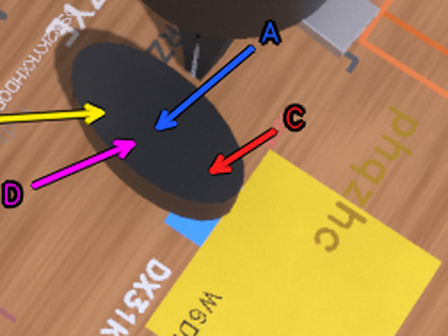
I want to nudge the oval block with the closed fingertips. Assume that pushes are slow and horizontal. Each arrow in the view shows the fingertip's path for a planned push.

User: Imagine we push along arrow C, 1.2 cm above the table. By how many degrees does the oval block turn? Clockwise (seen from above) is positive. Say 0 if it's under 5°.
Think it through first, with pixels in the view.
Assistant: The push goes from [273, 131] to [213, 170].
In the view, it goes mostly left.
The center of mass is at [155, 132].
The push's line passes below the center of mass.
Pushing left, below the center of mass, turns it clockwise.
Answer: 21
